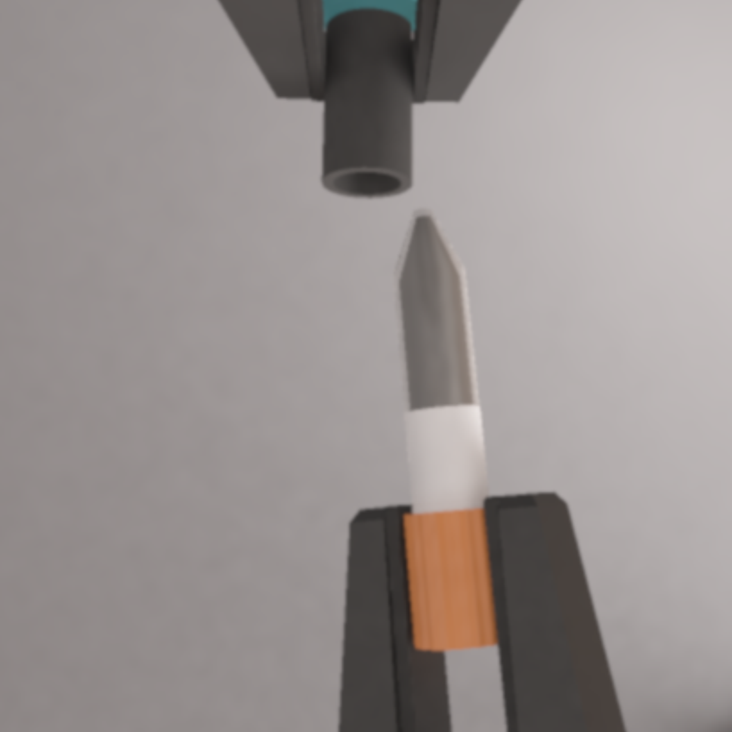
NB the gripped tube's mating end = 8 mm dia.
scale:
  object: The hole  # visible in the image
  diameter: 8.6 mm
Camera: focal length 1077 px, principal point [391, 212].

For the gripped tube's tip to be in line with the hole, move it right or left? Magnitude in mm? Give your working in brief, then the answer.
Tip at [422, 210], hole at [367, 183]
Gap along the axis ≈ 6.6 mm
Pushed straight in, it lands at [422, 156]
Its miss has a component of 55.2 px right
Scale that way ≈ 8.38 px/mm
Offset = 55.2 / 8.38 = 6.6 mm
=> 6.6 mm left

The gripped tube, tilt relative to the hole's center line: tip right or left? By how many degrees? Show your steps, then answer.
Tip at [422, 210]
30 mm back along its center line: [448, 482]
If it were straight, that would be at [423, 483]
The difference has a component of 25.7 px right
At about 9.51 px/mm, that's 25.7 / 9.51 = 2.7 mm
Its rear end leans asin(2.7 / 30) = 5° that way, so its tip points left
=> 5° left

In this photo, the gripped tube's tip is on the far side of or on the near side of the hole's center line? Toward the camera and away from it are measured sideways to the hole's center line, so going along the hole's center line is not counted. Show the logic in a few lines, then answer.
Tip at [422, 210], hole at [367, 183]
Gap along the axis ≈ 6.6 mm
Pushed straight in, it lands at [422, 156]
Its miss has a component of 27.4 px to the near side
Scale that way ≈ 2.9 px/mm
Offset = 27.4 / 2.9 = 9.4 mm
=> near side

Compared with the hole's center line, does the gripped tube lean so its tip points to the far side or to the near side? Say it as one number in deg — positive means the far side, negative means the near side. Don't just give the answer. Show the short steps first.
If it were straight, the gripped tube would be seen about 72° from end-on
It's seen about 74° from end-on
Its rear end leans 74 - 72 = 2° to the far side, so its tip points to the near side
=> -2

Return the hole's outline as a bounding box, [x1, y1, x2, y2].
[332, 171, 401, 194]

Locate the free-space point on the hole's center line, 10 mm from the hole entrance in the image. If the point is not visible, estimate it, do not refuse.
[366, 261]

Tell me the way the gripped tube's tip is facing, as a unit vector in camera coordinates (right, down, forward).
[-0.08, -0.96, 0.27]
